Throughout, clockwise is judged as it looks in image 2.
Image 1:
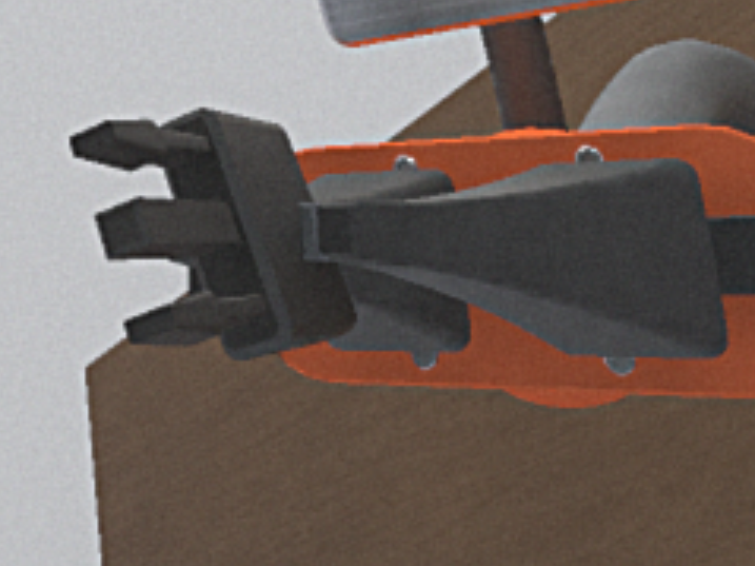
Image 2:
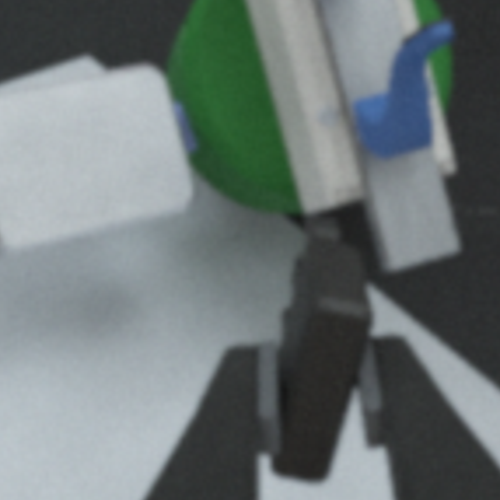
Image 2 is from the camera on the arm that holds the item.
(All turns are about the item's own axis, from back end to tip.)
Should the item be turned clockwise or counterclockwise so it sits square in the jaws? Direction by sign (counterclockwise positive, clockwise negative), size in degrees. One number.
18
